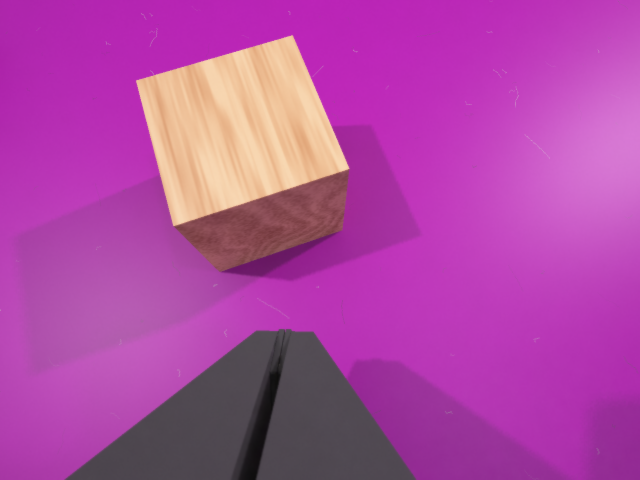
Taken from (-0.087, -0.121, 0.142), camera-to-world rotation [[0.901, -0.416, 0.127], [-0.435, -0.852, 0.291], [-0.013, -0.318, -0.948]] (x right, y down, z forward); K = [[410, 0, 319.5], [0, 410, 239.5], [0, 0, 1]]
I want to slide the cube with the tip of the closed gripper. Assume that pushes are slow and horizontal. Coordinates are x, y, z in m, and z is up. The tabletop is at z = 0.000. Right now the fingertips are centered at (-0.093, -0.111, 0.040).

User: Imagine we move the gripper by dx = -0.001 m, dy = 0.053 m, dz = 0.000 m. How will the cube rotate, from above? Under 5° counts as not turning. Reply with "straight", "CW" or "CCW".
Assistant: CW
